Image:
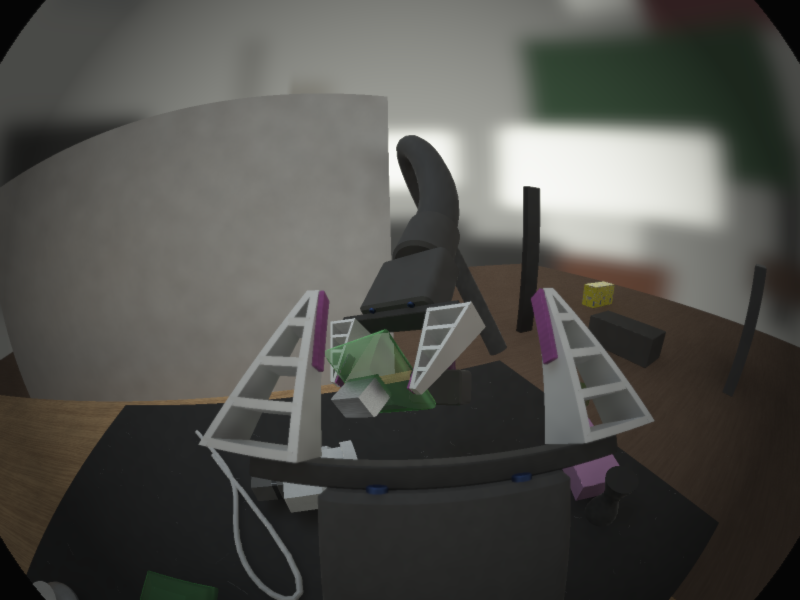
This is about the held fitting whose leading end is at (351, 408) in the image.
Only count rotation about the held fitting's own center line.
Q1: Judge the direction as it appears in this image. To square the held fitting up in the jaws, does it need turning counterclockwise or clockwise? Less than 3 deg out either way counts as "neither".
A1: Clockwise
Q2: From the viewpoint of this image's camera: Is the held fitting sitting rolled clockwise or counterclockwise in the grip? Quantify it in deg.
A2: Counterclockwise, 11.0 deg
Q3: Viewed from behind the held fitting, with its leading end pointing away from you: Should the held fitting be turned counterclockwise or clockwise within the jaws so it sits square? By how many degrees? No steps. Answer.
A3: Counterclockwise, 11.0 deg
